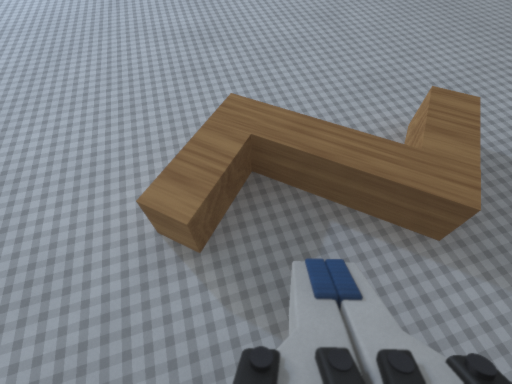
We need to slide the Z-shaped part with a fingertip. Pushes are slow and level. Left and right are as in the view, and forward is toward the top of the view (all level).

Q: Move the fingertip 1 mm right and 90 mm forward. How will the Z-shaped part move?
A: It slides, and turns clockwise by about 15° (seen from above).

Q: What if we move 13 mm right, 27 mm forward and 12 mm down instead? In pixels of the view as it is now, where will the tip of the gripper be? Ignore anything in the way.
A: [335, 235]
